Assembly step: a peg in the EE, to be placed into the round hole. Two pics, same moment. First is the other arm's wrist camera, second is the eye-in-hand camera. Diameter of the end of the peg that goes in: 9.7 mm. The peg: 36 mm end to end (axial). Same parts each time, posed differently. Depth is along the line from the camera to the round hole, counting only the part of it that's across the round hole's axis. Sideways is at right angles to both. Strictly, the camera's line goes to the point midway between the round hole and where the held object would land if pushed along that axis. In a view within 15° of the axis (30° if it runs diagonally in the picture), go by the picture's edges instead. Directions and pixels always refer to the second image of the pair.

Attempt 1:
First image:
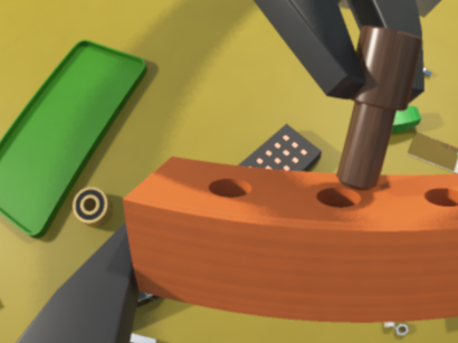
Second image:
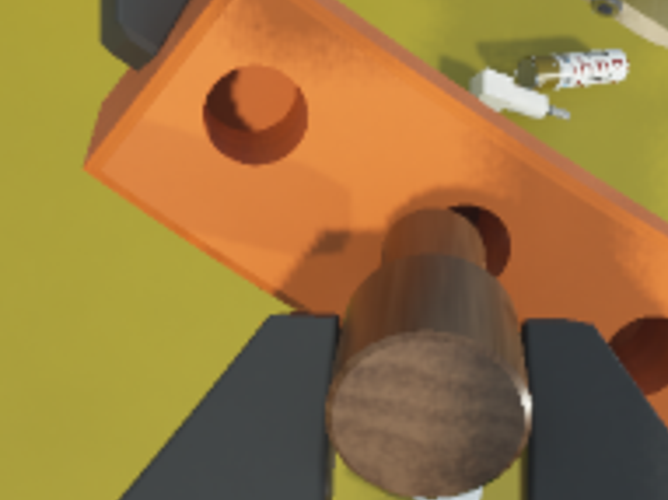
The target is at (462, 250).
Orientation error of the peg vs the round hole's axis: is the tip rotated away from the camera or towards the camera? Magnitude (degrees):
away, 6°
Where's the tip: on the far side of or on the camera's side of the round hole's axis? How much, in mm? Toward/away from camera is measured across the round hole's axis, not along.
camera's side, 3.0 mm
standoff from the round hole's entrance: 2.9 mm

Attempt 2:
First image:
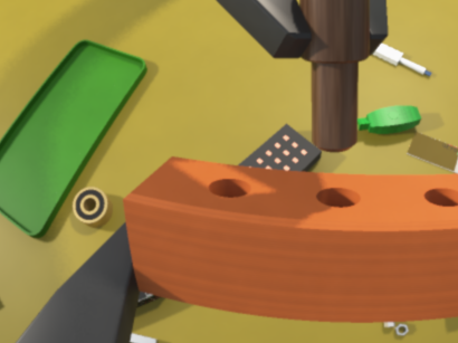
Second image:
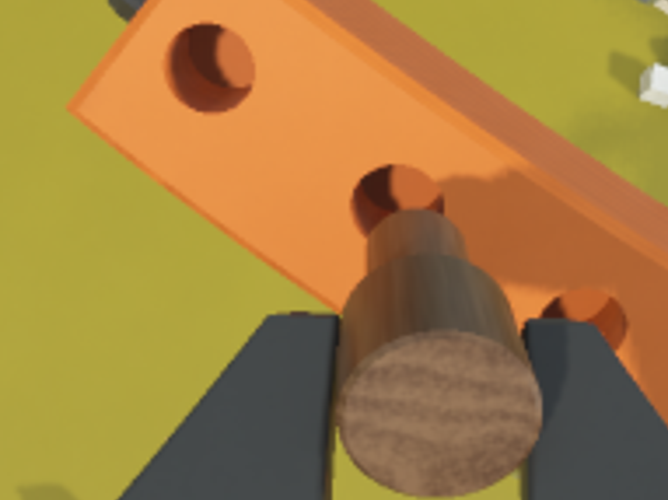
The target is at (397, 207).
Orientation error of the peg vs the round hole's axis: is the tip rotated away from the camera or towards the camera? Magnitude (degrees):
0°
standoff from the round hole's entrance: 13.1 mm

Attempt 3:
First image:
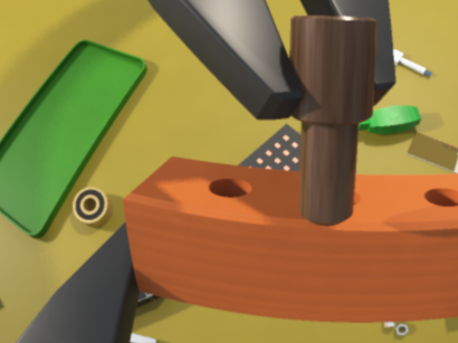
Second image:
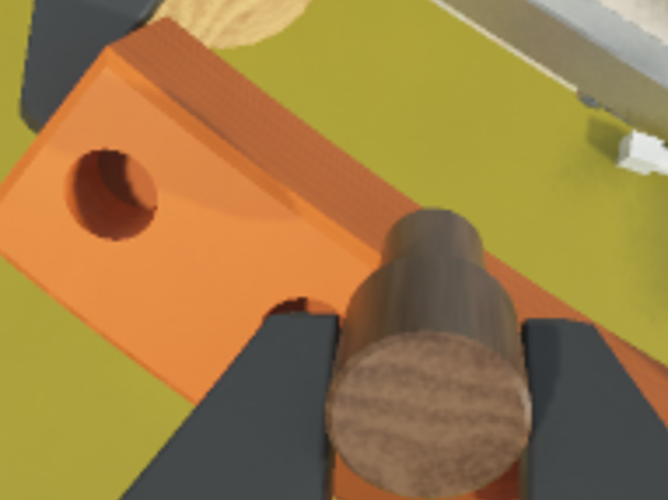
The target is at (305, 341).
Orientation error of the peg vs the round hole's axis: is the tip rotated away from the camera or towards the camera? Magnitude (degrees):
towards, 2°
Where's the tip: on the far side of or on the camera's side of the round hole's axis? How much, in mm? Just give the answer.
camera's side, 14.5 mm
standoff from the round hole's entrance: 5.1 mm

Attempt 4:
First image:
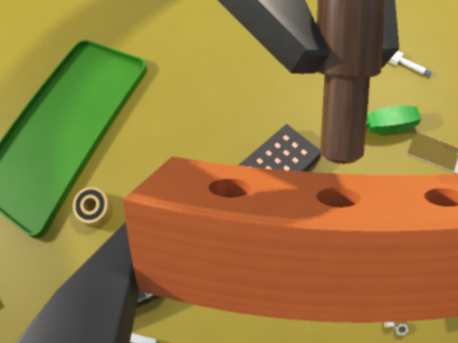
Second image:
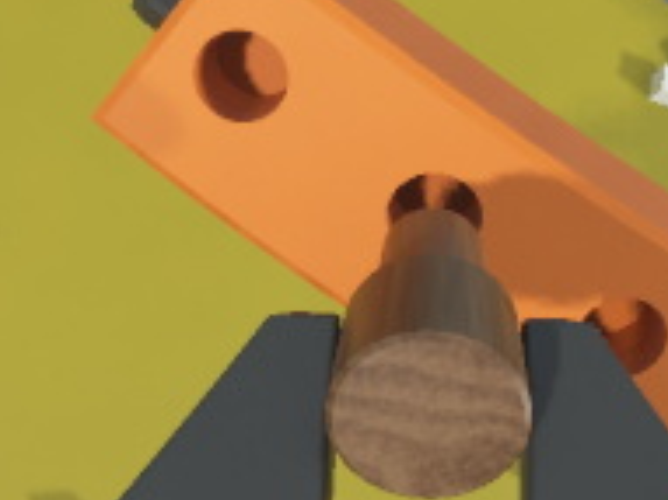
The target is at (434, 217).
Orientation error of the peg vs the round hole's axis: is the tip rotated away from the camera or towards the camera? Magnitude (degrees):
0°
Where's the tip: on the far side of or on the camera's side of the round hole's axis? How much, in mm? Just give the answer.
0.0 mm
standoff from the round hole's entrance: 9.9 mm

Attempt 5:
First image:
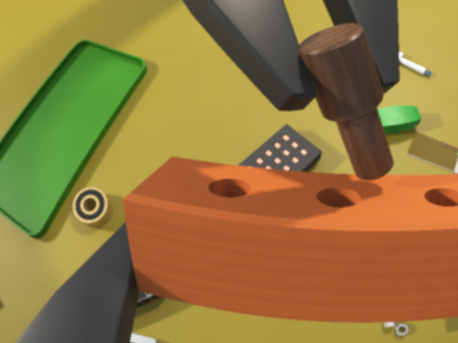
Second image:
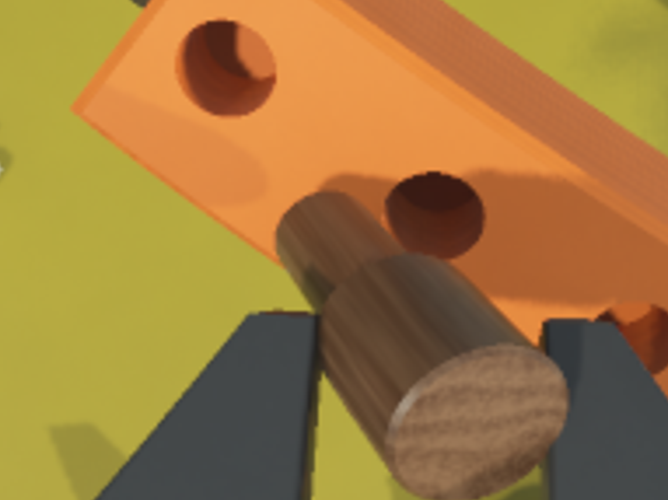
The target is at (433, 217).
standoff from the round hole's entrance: 4.5 mm
